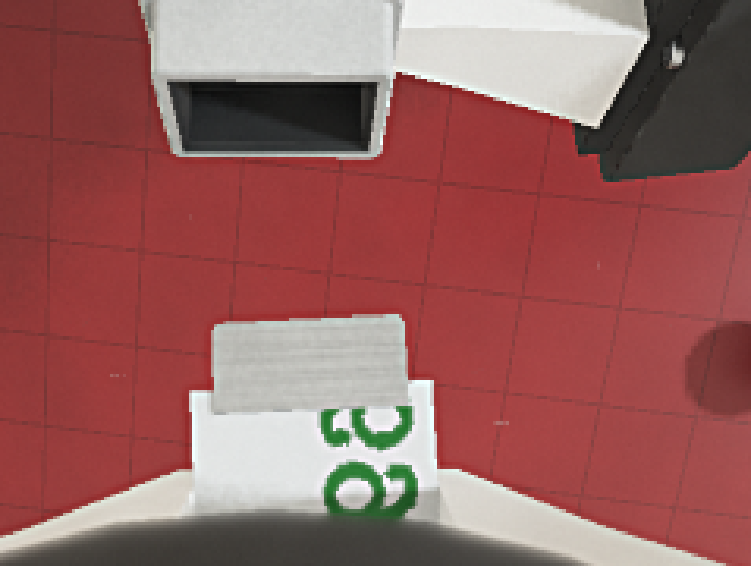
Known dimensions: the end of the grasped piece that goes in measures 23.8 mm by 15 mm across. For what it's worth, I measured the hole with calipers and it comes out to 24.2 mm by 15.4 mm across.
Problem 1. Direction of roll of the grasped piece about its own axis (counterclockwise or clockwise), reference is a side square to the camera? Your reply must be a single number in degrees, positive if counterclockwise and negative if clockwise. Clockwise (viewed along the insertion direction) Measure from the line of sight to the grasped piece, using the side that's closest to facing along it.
+1

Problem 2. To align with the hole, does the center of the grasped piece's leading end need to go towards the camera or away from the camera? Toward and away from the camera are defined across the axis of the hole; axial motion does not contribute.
towards

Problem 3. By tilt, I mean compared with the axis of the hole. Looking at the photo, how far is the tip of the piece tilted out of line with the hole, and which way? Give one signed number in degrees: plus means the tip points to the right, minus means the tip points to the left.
-2°

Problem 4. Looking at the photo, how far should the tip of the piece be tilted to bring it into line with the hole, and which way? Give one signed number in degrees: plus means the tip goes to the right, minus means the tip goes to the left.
2°

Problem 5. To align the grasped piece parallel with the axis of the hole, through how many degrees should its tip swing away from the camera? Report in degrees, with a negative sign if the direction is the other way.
0

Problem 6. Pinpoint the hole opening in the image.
[274, 119]

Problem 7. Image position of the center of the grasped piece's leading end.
[309, 337]

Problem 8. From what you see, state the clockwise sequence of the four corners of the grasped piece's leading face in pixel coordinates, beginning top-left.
[216, 323], [399, 314], [392, 349], [229, 357]

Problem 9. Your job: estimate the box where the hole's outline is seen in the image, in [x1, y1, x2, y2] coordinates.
[175, 85, 369, 149]

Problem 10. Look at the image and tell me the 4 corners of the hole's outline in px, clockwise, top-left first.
[175, 85], [369, 86], [362, 149], [190, 148]

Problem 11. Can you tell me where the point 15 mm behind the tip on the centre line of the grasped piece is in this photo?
[314, 449]

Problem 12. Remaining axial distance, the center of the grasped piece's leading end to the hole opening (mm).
29 mm

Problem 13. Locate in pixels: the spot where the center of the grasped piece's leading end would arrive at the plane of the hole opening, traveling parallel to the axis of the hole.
[308, 124]

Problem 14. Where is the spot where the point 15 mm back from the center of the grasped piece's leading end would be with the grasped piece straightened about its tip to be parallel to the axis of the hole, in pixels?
[309, 450]
